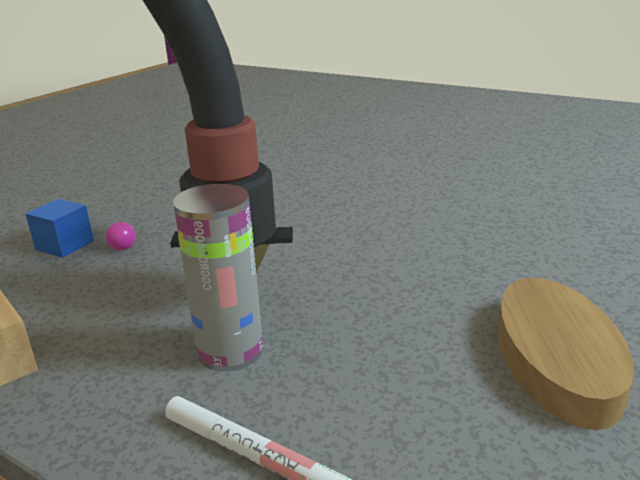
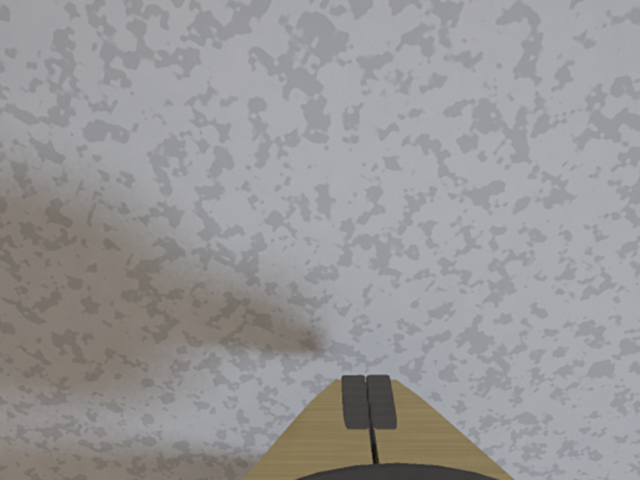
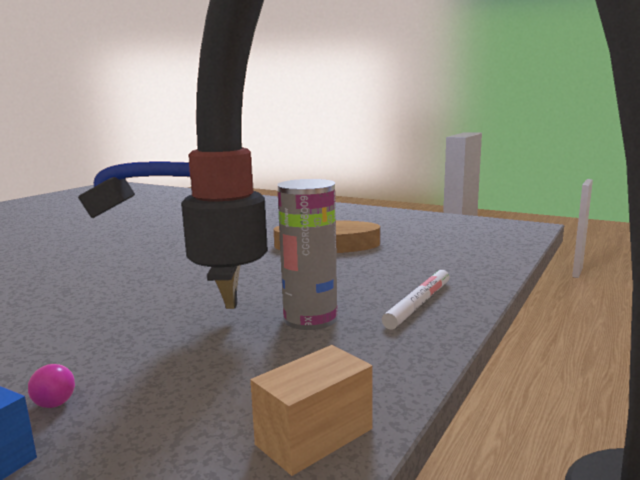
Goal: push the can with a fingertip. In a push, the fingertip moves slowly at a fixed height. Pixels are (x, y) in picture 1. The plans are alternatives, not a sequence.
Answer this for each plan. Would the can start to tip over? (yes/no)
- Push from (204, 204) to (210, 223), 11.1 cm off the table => yes
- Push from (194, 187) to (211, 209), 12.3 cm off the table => yes
